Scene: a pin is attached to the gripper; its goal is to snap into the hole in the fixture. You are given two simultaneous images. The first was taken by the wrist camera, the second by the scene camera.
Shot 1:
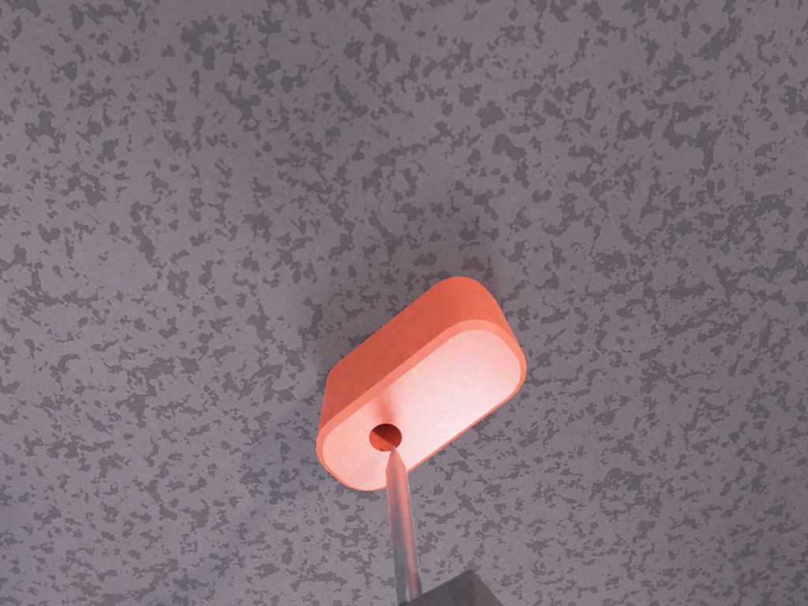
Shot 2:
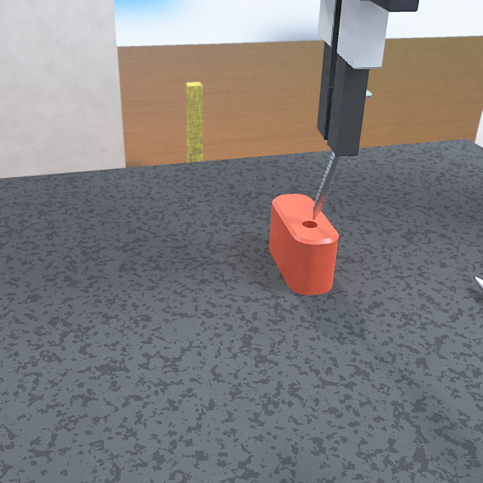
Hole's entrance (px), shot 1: [385, 437]
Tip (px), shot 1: [393, 446]
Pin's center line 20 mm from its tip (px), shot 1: [401, 520]
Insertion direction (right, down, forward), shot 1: [-0.04, -0.36, 0.93]
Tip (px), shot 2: [313, 219]
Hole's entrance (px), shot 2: [309, 224]
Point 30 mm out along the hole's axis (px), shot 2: [315, 169]
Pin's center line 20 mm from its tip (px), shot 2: [325, 185]
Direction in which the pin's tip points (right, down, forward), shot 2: [-0.24, 0.82, 0.52]
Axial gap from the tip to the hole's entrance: 2.2 mm
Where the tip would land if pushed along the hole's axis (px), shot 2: [312, 223]
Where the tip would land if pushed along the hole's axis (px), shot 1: [393, 441]
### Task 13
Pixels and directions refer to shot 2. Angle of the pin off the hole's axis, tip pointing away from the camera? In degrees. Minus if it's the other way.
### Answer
+1
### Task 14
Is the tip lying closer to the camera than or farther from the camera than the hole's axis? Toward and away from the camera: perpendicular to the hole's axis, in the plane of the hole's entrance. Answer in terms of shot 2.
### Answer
Farther
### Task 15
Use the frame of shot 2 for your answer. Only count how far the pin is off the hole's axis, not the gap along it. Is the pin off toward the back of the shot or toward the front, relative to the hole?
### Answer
Toward the back
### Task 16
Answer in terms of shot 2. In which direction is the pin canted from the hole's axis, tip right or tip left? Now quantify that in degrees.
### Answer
12 degrees left
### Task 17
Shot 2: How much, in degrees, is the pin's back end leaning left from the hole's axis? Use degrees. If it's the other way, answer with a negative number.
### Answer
-12
